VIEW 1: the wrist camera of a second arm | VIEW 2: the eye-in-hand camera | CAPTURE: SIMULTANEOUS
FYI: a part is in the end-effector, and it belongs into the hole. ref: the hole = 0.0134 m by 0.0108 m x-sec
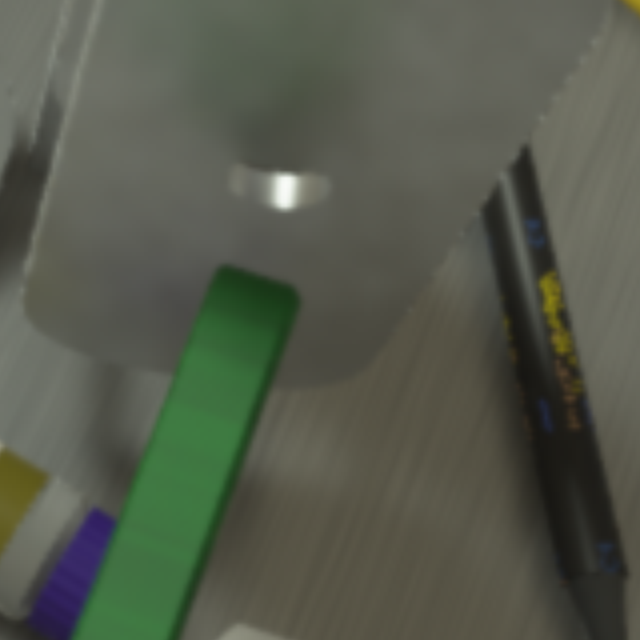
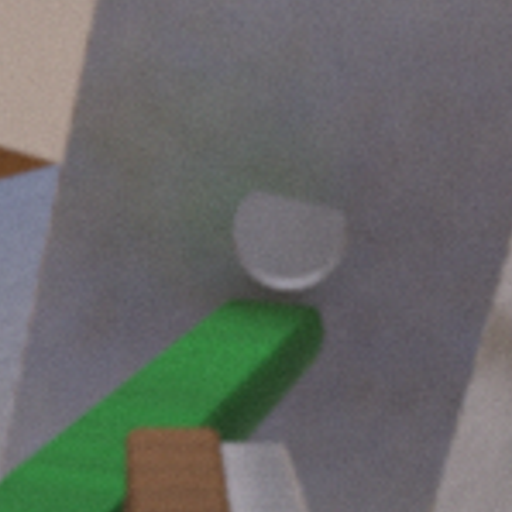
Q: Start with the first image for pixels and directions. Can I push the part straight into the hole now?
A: Not yet. Swing the part's back end 13.2 deg to the right and 2.3 deg away from the viewer, pivoting on its tip. Roll it 10.8 deg clockwise, as seen from its back end. Move the part 1 mm to the right and 9 mm toward the viewer. Then guide it straight in.
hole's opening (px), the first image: (277, 183)
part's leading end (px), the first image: (259, 283)
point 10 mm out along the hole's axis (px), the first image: (271, 254)
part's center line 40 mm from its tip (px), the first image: (154, 564)
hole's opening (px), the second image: (289, 234)
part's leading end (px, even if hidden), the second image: (273, 329)
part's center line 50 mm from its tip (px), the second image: (140, 456)
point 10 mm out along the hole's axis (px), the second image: (290, 254)
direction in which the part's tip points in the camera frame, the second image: [0.34, -0.21, 0.92]
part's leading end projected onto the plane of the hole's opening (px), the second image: (273, 305)
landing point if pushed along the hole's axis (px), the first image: (266, 212)

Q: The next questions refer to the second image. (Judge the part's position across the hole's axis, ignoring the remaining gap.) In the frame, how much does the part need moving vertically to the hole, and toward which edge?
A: 9 mm, toward the top edge

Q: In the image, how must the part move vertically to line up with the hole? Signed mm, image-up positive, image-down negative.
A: +9 mm
